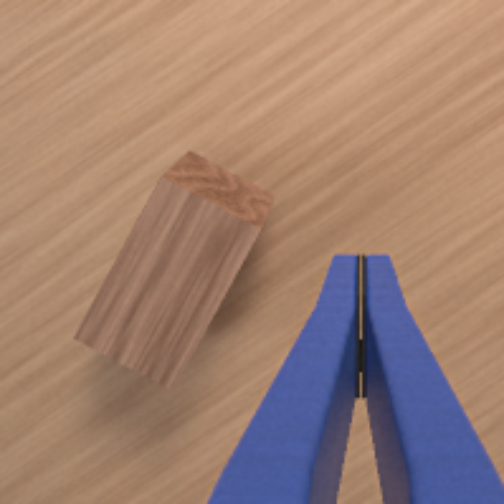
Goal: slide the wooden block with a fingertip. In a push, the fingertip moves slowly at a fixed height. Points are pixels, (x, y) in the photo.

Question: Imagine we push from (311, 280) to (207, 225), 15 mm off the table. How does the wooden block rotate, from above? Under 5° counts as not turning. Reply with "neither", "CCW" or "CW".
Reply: CCW
